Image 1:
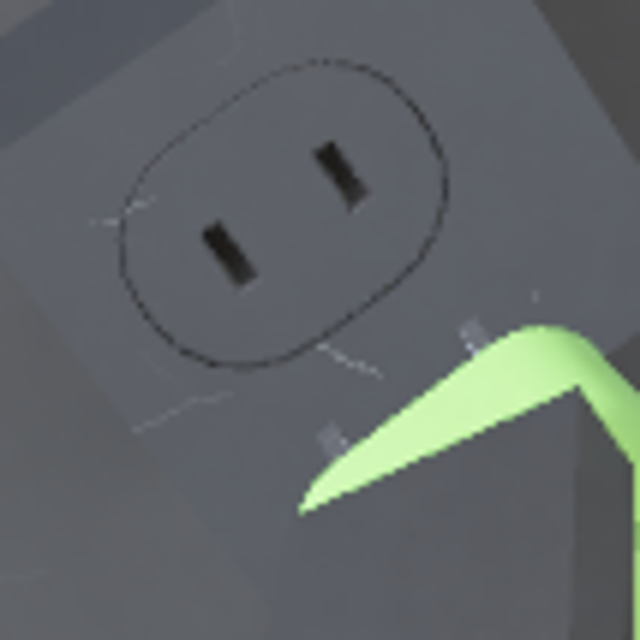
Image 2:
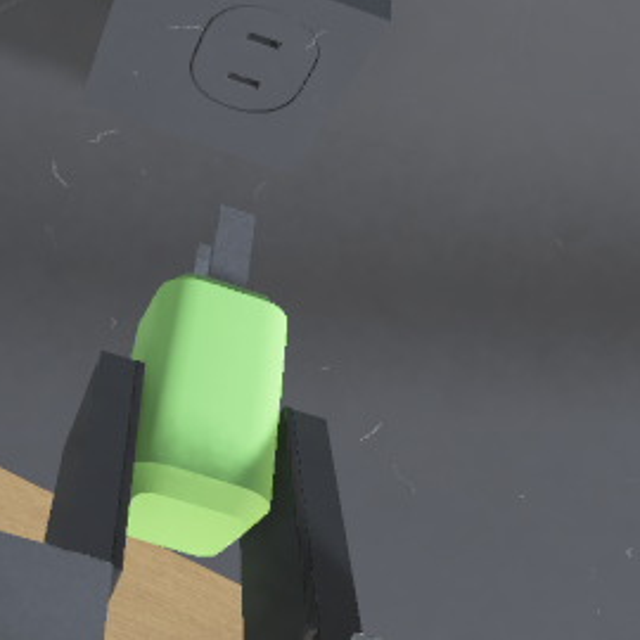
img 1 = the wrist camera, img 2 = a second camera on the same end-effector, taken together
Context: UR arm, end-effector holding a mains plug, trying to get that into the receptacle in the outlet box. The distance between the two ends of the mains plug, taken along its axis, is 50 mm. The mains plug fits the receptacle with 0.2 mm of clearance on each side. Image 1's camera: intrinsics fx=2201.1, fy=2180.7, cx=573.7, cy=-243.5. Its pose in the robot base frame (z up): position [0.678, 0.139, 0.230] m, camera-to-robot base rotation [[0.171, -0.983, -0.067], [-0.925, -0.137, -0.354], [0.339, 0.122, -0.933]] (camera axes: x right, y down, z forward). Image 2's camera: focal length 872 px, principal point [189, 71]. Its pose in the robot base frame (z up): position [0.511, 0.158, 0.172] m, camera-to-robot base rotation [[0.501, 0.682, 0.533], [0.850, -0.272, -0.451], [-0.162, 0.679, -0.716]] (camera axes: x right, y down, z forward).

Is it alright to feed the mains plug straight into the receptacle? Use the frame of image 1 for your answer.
Yes. It's lined up and straight, so push it straight in.
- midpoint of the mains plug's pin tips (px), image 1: [416, 405]
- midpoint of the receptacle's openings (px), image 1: [287, 215]
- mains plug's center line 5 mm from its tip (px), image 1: [434, 432]
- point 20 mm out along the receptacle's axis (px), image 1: [338, 289]
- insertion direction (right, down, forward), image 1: [-0.34, -0.12, 0.93]
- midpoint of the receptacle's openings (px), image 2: [252, 61]
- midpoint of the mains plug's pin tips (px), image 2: [225, 229]
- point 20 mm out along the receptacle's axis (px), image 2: [241, 129]
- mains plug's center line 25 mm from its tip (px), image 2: [205, 357]
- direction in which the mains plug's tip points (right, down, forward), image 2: [0.16, -0.68, 0.72]
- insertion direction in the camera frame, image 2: [0.16, -0.68, 0.72]
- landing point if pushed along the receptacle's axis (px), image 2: [253, 61]
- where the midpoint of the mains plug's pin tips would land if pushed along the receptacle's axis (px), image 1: [285, 215]
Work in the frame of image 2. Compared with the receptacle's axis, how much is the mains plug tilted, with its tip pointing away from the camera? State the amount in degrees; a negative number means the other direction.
0
